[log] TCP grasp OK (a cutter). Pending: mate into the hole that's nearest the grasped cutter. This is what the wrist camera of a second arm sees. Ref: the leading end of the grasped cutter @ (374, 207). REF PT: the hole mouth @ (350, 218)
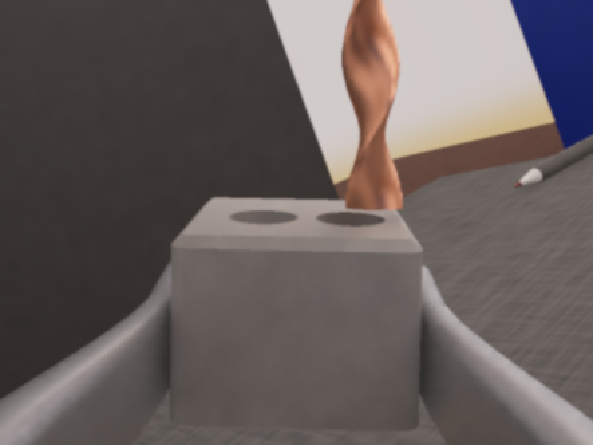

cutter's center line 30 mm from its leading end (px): (370, 49)
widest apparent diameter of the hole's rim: 69 px
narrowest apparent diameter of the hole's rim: 14 px
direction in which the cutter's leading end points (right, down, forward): [0.03, 1.00, 0.04]
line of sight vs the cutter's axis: 78°
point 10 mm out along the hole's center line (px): (351, 165)
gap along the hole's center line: 2 mm
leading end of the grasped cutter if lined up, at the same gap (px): (350, 208)
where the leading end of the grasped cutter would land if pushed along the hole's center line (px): (373, 218)
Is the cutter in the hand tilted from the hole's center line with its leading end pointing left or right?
right
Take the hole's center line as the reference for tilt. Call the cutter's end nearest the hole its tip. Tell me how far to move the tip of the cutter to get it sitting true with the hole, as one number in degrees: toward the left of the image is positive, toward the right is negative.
3°
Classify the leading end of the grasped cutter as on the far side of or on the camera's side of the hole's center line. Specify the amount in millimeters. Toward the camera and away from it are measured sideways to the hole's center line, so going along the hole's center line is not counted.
far side, 2 mm
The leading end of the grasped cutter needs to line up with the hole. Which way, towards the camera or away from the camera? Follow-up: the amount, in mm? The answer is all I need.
towards, 2 mm
